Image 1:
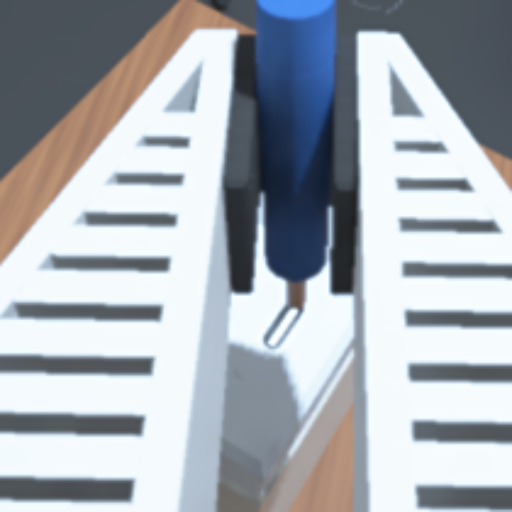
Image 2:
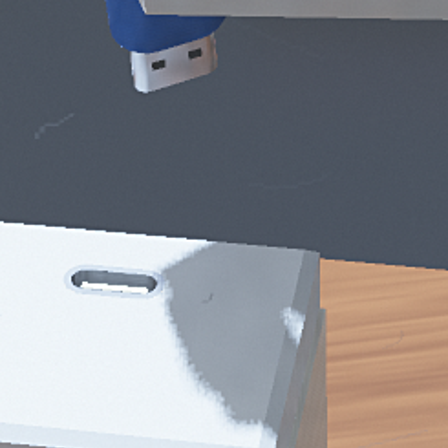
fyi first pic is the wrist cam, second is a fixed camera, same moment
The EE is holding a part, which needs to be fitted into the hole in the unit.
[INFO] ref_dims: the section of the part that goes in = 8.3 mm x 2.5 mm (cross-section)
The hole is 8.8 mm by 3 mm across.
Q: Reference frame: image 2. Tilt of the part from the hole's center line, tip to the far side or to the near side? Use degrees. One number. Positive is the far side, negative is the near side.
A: 7.0

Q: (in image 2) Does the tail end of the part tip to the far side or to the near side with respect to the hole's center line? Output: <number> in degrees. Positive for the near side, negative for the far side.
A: 7.0

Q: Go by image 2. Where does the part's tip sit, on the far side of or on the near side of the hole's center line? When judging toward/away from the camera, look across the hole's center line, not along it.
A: far side

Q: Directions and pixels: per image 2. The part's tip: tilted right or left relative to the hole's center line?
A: right

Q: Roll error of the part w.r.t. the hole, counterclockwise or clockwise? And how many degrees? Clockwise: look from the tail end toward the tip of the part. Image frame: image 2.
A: 28.7° counterclockwise

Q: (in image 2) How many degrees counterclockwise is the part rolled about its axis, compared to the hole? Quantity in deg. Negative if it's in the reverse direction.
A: 28.7
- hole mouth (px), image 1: (283, 323)
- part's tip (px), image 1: (296, 281)
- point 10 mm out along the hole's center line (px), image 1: (290, 286)
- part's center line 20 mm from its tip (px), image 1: (296, 166)
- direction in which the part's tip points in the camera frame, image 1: [-0.01, 0.71, 0.70]
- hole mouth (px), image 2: (114, 281)
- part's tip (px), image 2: (176, 75)
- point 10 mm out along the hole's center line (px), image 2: (109, 204)
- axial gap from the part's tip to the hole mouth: 24 mm
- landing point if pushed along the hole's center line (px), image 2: (184, 266)
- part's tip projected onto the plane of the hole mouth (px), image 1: (279, 372)

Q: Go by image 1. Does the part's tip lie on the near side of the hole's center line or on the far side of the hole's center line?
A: near side

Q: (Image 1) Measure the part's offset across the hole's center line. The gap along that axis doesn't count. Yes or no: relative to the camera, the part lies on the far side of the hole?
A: No
